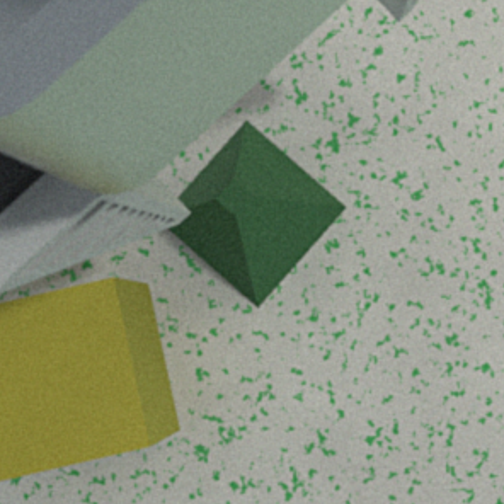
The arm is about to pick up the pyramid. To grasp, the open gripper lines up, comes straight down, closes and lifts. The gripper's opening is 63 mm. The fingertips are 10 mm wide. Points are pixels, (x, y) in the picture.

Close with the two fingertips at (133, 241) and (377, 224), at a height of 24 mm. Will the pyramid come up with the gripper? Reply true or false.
false
